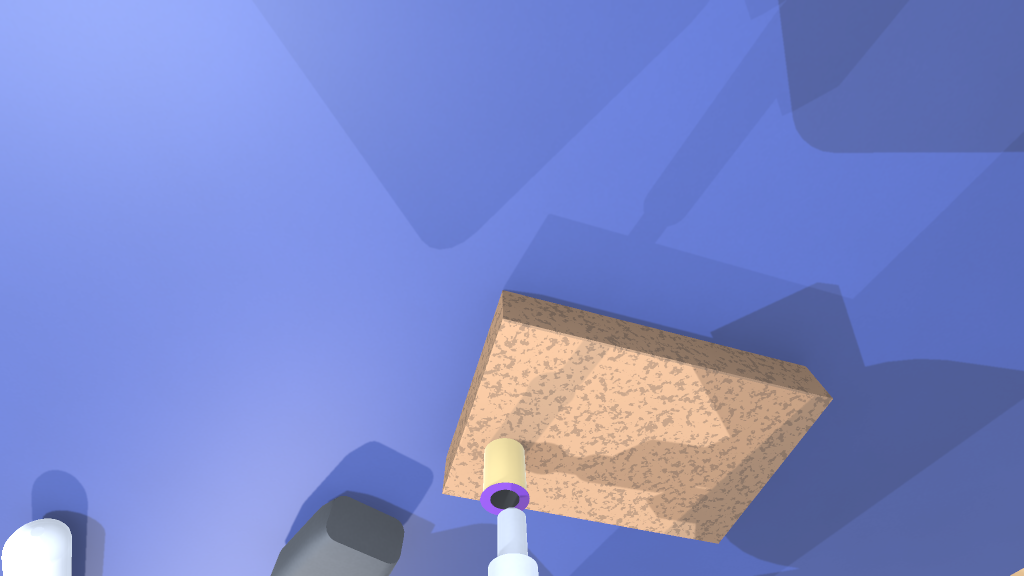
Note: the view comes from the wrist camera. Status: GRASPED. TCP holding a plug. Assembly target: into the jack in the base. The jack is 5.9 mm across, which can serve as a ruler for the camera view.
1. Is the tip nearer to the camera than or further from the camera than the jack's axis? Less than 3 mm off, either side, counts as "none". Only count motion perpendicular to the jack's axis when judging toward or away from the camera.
none
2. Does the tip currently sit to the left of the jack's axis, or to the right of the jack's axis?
right
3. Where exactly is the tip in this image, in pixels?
x=511, y=513
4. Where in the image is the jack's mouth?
x=504, y=499
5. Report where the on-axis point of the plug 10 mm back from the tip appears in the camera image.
x=512, y=563
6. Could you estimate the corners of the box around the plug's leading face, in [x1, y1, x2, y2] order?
[501, 507, 521, 520]
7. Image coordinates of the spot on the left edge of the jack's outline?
x=490, y=499
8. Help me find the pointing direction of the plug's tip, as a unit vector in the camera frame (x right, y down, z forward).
[-0.02, -0.49, 0.87]
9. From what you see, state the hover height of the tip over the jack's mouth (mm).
2.5 mm
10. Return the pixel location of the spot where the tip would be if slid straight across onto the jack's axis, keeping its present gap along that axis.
x=505, y=510
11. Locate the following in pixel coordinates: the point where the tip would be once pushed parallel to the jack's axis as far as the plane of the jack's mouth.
x=511, y=502
